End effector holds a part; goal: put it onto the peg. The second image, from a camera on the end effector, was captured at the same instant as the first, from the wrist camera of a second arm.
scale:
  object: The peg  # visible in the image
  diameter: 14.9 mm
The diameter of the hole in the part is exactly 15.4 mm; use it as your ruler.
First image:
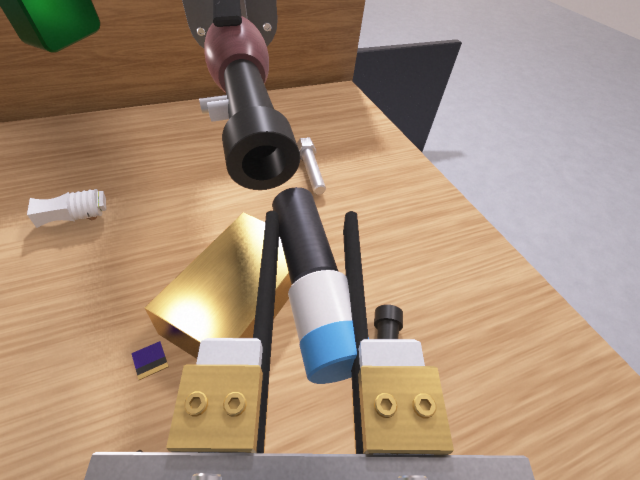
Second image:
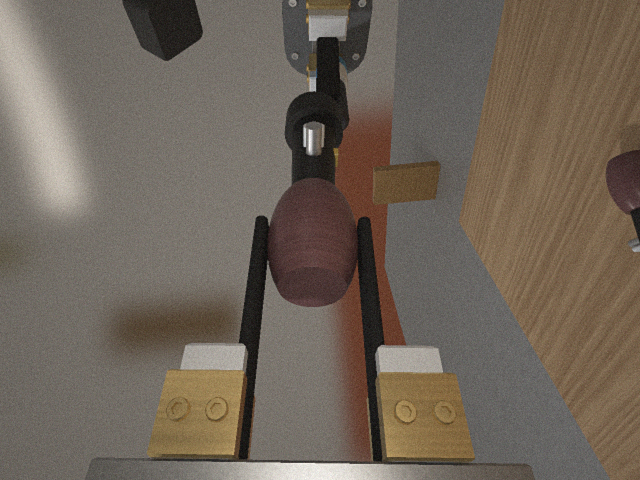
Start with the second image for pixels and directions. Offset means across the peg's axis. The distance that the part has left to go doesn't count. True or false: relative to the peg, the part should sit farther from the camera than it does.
True
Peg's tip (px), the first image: x=291, y=198
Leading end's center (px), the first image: x=264, y=163
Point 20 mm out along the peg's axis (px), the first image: x=280, y=162
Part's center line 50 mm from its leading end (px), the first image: x=244, y=86
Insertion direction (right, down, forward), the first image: [0.24, 0.78, -0.58]
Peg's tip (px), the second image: x=334, y=122
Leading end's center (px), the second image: x=314, y=117
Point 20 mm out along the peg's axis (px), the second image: x=336, y=145
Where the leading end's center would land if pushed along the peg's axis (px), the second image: x=314, y=108
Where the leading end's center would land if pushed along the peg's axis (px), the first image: x=268, y=181
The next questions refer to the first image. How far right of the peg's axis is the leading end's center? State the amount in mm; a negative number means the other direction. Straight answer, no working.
-6
